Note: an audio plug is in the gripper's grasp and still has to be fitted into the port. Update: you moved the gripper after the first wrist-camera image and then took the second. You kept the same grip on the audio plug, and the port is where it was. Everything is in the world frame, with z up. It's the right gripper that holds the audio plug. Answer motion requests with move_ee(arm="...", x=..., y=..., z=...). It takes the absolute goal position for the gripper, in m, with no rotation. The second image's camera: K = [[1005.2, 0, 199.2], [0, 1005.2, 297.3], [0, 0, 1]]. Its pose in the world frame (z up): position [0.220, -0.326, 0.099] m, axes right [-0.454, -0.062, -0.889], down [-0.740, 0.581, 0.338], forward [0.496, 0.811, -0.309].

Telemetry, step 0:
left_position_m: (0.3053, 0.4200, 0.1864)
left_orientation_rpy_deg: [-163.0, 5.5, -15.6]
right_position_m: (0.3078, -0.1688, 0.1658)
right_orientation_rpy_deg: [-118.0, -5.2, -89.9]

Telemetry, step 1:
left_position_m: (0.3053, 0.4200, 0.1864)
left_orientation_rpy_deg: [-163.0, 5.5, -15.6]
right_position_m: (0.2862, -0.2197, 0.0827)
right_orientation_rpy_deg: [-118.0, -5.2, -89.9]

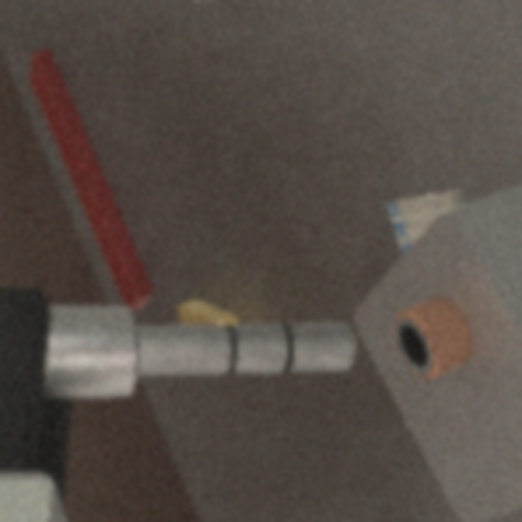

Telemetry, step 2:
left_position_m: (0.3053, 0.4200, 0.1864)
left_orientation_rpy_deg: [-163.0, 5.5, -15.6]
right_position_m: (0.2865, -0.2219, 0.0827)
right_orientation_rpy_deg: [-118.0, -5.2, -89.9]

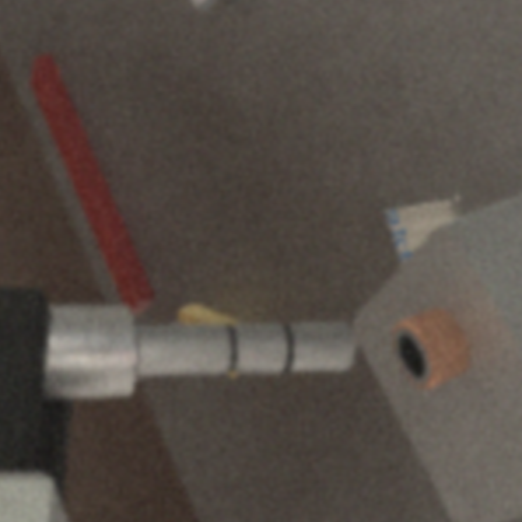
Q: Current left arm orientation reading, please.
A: [-163.0, 5.5, -15.6]

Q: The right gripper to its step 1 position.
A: move_ee(arm="right", x=0.2862, y=-0.2197, z=0.0827)

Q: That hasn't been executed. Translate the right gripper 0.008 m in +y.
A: move_ee(arm="right", x=0.2865, y=-0.2139, z=0.0827)
